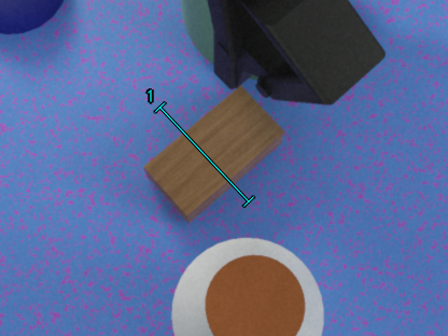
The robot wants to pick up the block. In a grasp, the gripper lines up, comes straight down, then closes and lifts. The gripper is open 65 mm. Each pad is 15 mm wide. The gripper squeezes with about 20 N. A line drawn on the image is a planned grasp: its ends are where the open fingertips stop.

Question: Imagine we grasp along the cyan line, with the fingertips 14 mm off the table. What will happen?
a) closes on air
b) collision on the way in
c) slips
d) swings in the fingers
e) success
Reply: e
